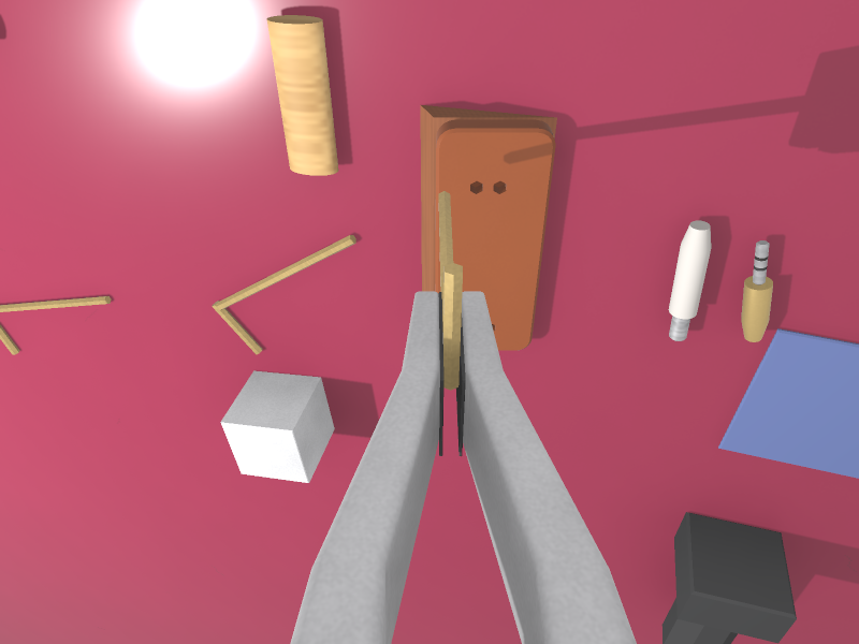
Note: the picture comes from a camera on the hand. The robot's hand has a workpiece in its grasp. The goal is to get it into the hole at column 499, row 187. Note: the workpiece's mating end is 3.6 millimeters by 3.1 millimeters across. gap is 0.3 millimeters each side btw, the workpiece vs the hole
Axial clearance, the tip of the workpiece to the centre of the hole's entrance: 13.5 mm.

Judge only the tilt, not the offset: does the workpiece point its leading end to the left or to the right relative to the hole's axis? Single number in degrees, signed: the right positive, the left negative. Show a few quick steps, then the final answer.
Leading end at [444, 196]
50 mm back along its center line: [448, 308]
If it were straight, that would be at [448, 308]
The difference has a component of 0.0 px to the right
At about 4.64 px/mm, that's 0.0 / 4.64 = 0.0 mm
Its tail end leans asin(0.0 / 50) = 0° that way
=> 0

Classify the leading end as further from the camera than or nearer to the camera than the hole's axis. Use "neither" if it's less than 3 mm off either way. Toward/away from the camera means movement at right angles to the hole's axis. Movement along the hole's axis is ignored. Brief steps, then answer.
Leading end at [444, 196], hole at [499, 187]
Gap along the axis ≈ 13.5 mm
Pushed straight in, it lands at [443, 173]
Its miss has a component of 20.7 px nearer to the camera
Scale that way ≈ 3.13 px/mm
Offset = 20.7 / 3.13 = 6.6 mm
=> Nearer

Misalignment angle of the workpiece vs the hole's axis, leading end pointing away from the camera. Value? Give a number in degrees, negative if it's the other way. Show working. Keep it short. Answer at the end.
If it were straight, the workpiece would be seen about 29° from end-on
It's seen about 28° from end-on
Its tail end leans 29 - 28 = 1° nearer to the camera, so its leading end points further from the camera
=> 1

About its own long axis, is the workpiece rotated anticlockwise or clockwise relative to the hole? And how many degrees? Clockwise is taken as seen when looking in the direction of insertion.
0°

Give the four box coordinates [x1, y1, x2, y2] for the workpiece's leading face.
[438, 190, 450, 201]

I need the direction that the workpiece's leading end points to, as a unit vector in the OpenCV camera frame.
[0.00, -0.63, 0.78]

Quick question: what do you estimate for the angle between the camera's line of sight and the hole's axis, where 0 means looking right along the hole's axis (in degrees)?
28°
